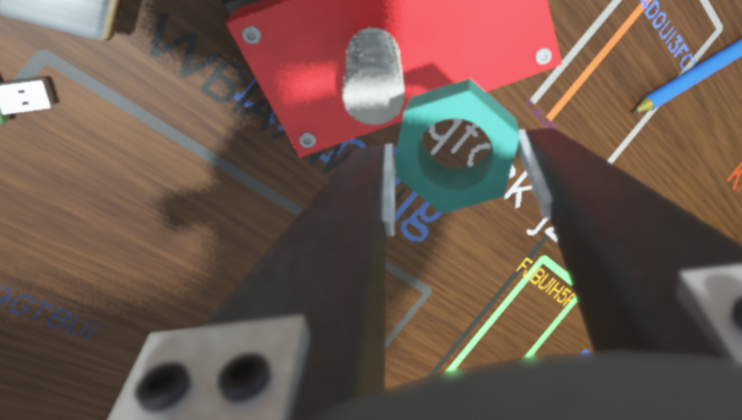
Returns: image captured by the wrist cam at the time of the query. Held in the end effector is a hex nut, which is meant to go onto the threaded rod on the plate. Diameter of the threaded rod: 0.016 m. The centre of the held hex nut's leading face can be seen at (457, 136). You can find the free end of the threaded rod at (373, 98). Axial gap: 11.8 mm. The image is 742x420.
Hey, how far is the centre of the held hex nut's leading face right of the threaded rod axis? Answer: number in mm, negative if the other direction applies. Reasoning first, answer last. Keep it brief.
Leading end at (457, 136), threaded rod at (373, 98)
Gap along the axis ≈ 11.8 mm
Pushed straight on, it lands at (451, 115)
Its miss has a component of 74.0 px right
Scale that way ≈ 3.9 px/mm
Offset = 74.0 / 3.9 = 19.0 mm
So: 19.0
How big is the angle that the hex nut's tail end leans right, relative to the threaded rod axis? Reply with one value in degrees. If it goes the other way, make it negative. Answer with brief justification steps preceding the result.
Leading end at (457, 136)
10 mm back along its center line: (455, 149)
If it were straight, that would be at (463, 156)
The difference has a component of 6.4 px left
At about 4.39 px/mm, that's 6.4 / 4.39 = 1.5 mm
Its tail end leans asin(1.5 / 10) = 9° that way, so its leading end points right
So: -9
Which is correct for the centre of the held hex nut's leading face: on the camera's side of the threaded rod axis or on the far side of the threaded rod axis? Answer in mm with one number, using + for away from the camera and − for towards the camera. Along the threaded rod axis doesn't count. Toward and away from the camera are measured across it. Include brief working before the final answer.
Leading end at (457, 136), threaded rod at (373, 98)
Gap along the axis ≈ 11.8 mm
Pushed straight on, it lands at (451, 115)
Its miss has a component of 28.1 px away from the camera
Scale that way ≈ 3.54 px/mm
Offset = 28.1 / 3.54 = 7.9 mm
So: 7.9
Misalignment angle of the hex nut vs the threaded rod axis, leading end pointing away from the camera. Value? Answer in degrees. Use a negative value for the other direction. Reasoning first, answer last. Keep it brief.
If it were straight, the hex nut would be seen about 29° from end-on
It's seen about 18° from end-on
Its tail end leans 29 - 18 = 11° towards the camera, so its leading end points away from the camera
So: 11
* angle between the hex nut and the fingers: 13°
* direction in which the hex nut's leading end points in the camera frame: [0.05, -0.33, 0.94]
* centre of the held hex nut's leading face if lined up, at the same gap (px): (374, 118)
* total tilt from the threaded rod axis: 14°
